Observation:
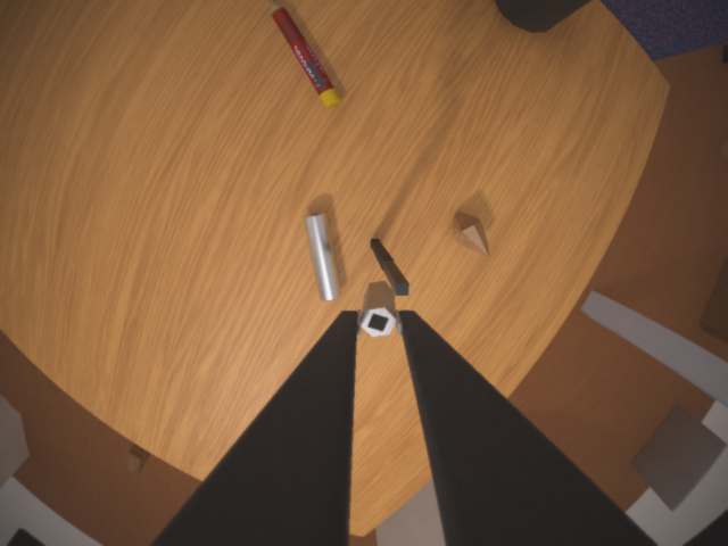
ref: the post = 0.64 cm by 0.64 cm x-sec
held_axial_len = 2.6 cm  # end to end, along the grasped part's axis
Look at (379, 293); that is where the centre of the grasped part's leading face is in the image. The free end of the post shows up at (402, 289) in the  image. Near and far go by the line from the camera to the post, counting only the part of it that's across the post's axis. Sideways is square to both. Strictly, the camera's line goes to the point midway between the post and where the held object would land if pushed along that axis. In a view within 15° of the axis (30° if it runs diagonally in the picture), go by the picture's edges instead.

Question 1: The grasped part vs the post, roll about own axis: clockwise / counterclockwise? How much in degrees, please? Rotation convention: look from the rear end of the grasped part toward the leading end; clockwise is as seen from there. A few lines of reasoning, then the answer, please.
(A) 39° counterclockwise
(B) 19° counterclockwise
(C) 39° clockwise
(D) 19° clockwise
Across its leading end, its midline runs from (366, 289) to (391, 297)
Matched to the post, that would run from (365, 293) to (392, 293)
So it's rolled about 19° clockwise
Final answer: D

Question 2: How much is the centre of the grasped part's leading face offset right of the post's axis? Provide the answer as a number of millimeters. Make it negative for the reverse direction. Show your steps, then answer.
Leading end at (379, 293), post at (402, 289)
Gap along the axis ≈ 4.7 mm
Pushed straight on, it lands at (377, 290)
Its miss has a component of 22.6 px left
Scale that way ≈ 2.13 px/mm
Offset = 22.6 / 2.13 = 10.6 mm
Final answer: -10.6

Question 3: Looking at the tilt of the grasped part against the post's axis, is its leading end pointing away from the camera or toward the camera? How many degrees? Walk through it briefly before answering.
Leading end at (379, 293)
20 mm back along its center line: (378, 315)
If it were straight, that would be at (384, 309)
The difference has a component of 3.4 px away from the camera
At about 2.32 px/mm, that's 3.4 / 2.32 = 1.5 mm
Its rear end leans asin(1.5 / 20) = 4° that way, so its leading end points toward the camera
Final answer: Toward, 4°

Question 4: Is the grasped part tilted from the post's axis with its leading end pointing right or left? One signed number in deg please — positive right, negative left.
10

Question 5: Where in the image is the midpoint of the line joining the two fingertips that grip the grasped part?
(377, 314)

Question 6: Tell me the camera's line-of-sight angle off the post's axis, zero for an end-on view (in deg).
20°

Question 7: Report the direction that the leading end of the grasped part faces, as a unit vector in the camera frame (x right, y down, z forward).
[0.06, -0.38, 0.92]
